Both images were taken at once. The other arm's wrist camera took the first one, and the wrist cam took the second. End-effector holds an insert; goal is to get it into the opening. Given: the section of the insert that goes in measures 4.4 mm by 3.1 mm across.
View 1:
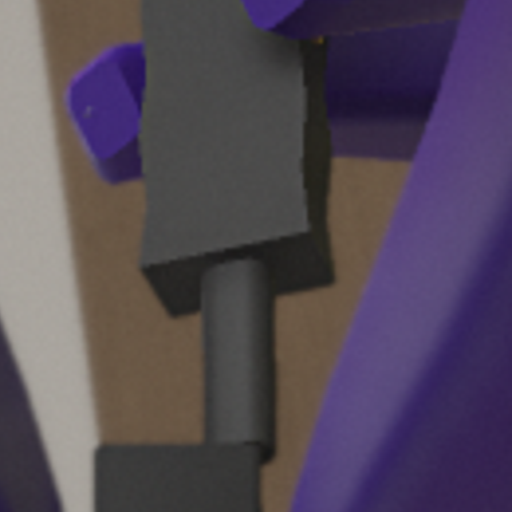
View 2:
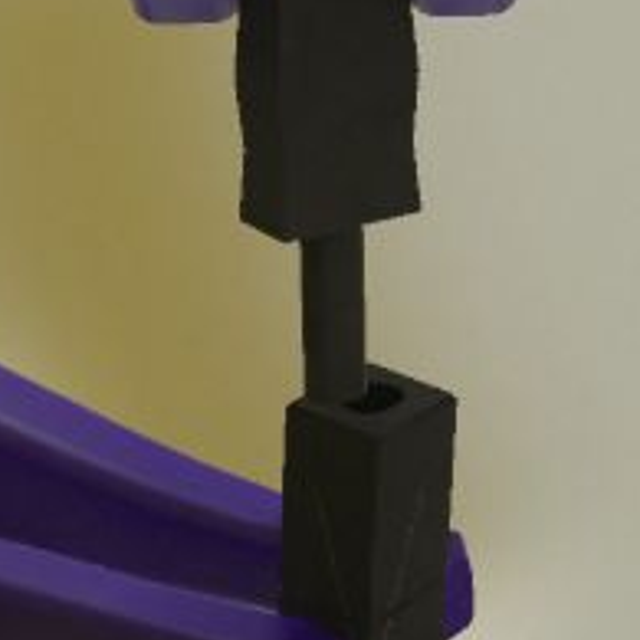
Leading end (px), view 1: (240, 457)
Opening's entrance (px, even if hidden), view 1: (177, 481)
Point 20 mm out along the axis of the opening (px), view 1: (177, 215)
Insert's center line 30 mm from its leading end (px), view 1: (235, 44)
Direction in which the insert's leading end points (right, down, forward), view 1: [0.00, 0.90, -0.43]
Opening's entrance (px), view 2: (372, 397)
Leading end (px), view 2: (335, 394)
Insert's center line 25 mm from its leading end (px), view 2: (325, 32)
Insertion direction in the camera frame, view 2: [-0.04, 0.96, 0.27]
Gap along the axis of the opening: 1.4 mm
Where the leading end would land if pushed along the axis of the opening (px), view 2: (334, 414)
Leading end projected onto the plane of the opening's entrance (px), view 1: (240, 477)
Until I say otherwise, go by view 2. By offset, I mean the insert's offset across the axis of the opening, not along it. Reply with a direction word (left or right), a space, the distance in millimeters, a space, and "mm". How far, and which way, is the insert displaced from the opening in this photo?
left 2.5 mm
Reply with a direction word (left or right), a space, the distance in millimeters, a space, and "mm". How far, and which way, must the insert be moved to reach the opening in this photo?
right 2.5 mm
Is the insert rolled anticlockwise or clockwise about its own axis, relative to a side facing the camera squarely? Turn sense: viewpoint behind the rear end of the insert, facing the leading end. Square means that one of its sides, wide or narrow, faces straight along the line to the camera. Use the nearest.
Anticlockwise
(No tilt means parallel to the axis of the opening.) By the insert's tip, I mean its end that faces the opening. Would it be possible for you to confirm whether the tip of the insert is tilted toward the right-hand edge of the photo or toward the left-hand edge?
It is tilted toward the right-hand edge.
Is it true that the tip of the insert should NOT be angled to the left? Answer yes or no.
no
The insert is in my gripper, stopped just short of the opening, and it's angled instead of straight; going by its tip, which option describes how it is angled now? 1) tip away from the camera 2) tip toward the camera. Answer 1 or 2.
2
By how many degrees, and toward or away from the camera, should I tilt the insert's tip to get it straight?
3 degrees, away from the camera.
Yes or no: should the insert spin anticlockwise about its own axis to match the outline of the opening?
Yes
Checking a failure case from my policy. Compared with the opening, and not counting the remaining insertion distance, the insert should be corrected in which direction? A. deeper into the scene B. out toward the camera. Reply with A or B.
A
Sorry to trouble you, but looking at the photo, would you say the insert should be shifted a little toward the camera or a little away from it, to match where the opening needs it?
away
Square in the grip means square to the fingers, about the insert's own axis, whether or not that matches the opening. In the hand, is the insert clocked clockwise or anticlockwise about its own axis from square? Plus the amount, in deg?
Anticlockwise, 32°
